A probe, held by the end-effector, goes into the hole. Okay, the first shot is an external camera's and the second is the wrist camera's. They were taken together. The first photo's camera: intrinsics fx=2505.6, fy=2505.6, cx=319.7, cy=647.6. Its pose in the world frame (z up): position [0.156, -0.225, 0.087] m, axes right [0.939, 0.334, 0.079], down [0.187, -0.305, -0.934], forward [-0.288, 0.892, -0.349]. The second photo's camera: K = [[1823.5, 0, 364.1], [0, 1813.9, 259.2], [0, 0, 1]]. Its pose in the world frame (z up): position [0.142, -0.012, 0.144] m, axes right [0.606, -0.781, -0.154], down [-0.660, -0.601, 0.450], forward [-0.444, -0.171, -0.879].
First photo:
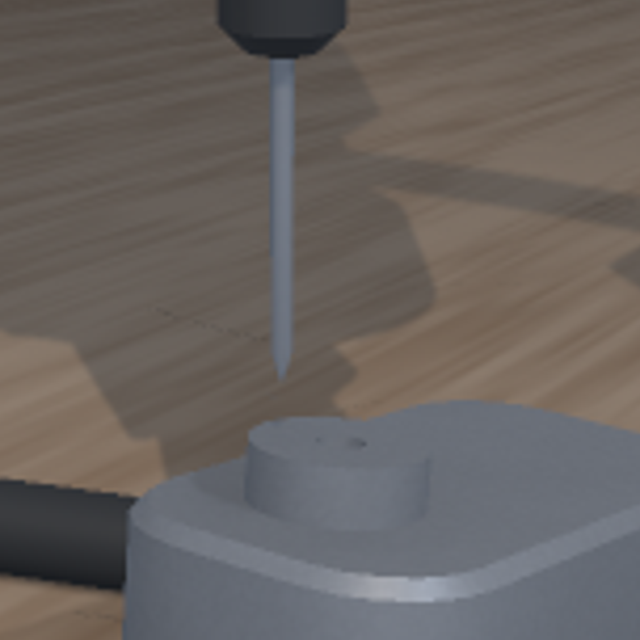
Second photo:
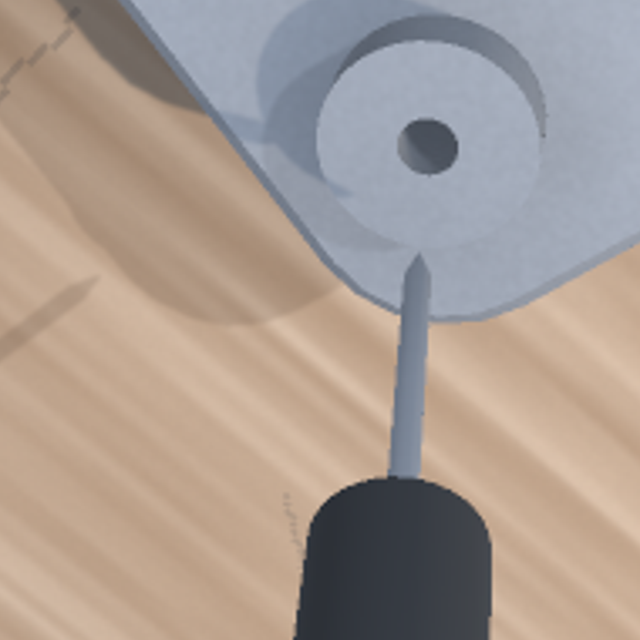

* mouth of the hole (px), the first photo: [340, 442]
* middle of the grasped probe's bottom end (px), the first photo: [281, 380]
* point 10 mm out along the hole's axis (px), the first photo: [350, 324]
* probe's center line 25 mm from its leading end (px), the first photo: [282, 78]
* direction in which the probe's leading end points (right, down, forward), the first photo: [-0.01, 0.89, 0.46]
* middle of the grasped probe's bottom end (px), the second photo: [419, 255]
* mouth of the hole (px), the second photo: [427, 147]
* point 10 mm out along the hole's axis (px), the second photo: [408, 208]
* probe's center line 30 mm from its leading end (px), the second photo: [398, 556]
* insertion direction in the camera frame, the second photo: [0.15, -0.45, 0.88]
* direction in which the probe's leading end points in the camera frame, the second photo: [0.06, -0.55, 0.84]
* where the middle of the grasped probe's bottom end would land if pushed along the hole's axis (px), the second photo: [429, 220]
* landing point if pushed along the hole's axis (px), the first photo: [276, 443]

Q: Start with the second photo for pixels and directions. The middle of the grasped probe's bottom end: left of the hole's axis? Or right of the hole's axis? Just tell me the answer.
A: right

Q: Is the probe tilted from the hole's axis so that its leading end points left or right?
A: left

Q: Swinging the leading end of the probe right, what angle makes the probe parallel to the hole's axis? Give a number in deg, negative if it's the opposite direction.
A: 7

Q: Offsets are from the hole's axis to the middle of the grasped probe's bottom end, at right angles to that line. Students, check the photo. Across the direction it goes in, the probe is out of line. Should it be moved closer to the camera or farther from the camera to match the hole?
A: Closer

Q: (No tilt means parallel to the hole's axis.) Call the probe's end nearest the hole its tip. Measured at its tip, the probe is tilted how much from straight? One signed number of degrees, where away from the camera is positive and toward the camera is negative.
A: -5°

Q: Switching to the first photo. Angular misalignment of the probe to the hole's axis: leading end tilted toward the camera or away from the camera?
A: away

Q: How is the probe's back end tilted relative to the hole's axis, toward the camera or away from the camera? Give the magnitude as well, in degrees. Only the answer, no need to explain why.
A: toward, 7°
